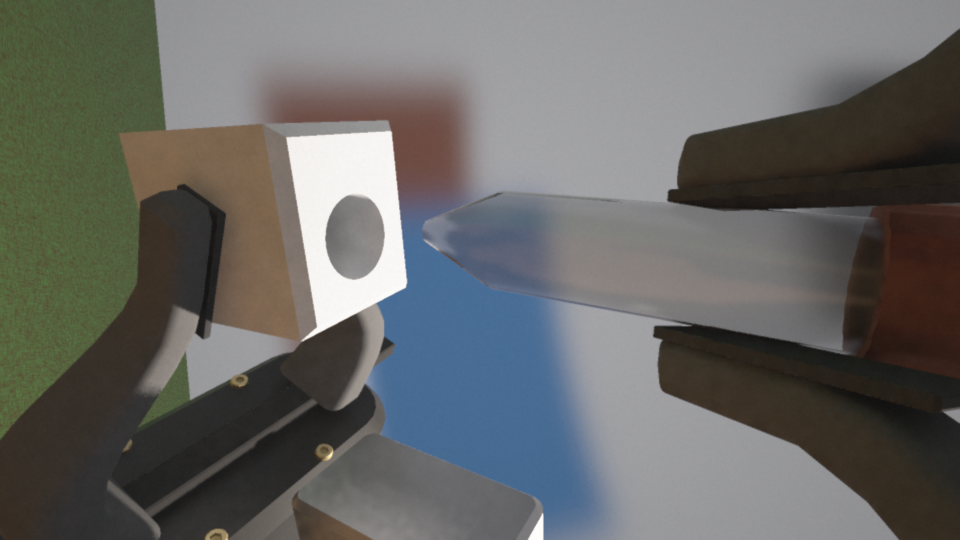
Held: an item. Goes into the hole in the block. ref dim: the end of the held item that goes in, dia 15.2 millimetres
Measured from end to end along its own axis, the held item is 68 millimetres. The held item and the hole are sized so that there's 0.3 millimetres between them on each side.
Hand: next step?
Tilt the item's rear end 3° toward the top of the picture and 2° further from the camera, pivoting on its tip. Move the item 2 mm toward the bottom of the picture and 1 mm further from the camera. Then slide it straight in.
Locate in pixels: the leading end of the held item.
(428, 230)
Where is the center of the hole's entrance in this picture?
(357, 237)
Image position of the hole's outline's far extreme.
(384, 238)
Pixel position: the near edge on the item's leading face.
(422, 230)
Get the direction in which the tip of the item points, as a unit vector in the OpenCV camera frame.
[-0.87, -0.14, 0.47]
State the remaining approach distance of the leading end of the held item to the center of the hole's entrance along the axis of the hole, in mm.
16 mm
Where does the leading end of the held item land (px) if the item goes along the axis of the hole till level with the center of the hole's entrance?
(355, 226)
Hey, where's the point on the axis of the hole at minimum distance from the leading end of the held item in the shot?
(429, 242)
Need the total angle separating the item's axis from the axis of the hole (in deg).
4
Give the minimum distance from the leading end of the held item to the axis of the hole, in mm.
2
